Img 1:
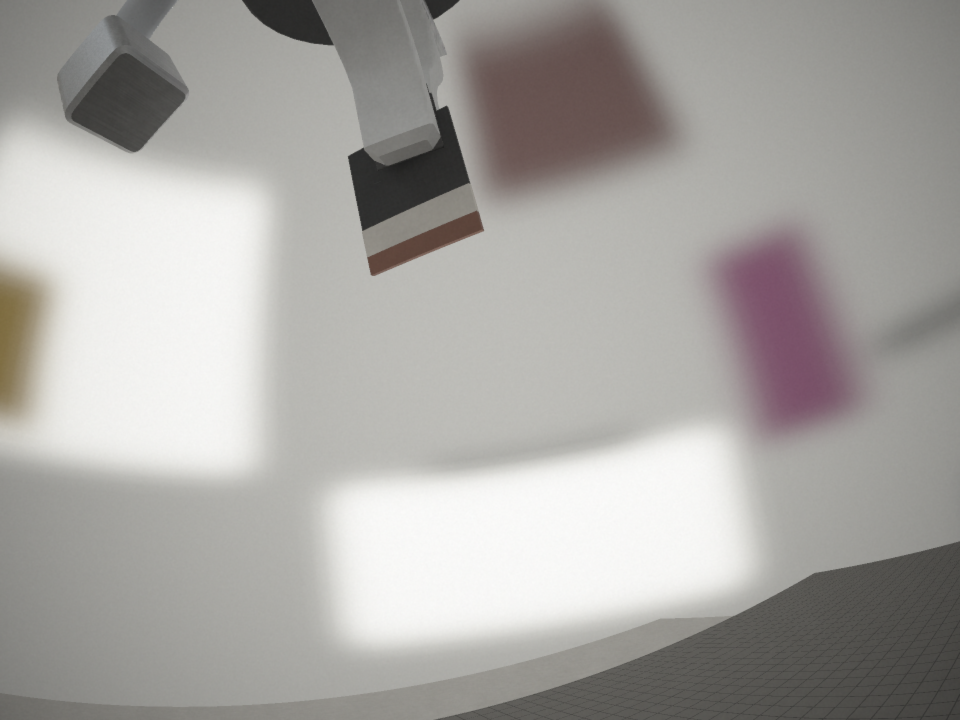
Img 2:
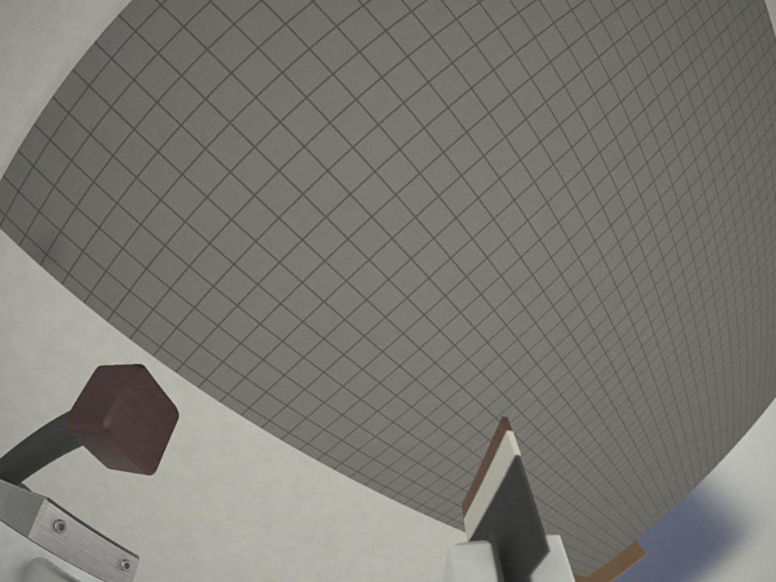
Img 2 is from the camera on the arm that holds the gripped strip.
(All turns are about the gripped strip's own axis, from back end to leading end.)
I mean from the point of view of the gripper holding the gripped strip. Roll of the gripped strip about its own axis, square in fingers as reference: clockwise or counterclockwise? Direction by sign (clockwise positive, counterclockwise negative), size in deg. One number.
11.7
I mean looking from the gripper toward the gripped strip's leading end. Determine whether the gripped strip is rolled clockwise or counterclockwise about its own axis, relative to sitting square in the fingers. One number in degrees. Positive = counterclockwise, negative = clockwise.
-11.7
